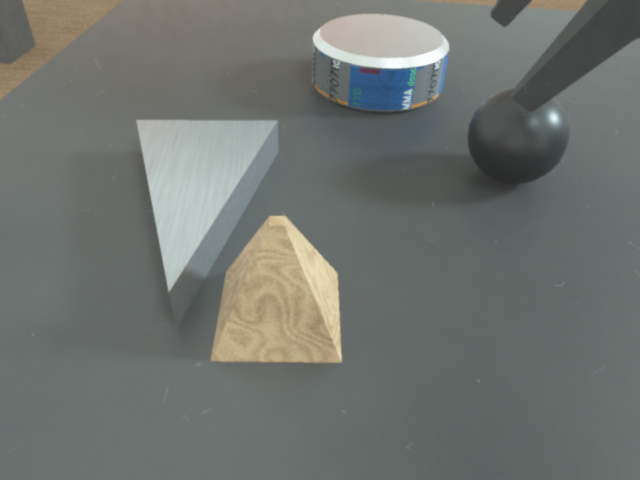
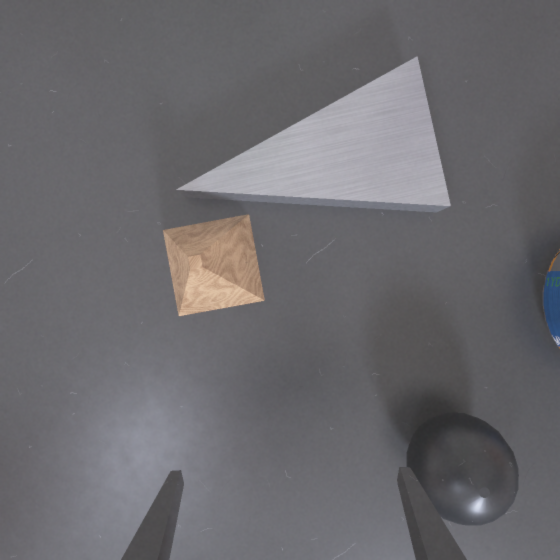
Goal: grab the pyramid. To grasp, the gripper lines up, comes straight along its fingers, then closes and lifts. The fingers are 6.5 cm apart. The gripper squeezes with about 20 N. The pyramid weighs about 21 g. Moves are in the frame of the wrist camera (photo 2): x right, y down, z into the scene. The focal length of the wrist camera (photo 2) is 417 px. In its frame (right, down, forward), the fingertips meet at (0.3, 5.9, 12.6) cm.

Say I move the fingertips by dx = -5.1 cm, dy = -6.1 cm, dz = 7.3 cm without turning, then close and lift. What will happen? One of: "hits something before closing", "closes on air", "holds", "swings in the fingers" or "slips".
holds

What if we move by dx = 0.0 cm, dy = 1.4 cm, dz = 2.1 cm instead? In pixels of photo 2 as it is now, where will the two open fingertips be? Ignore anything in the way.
(196, 488) and (380, 485)

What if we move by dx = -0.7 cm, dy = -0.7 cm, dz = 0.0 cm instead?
(160, 453) and (375, 450)

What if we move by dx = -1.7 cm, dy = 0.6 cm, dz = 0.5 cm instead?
(132, 488) and (338, 486)

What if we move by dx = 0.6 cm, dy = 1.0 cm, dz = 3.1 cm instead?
(218, 464) and (392, 462)
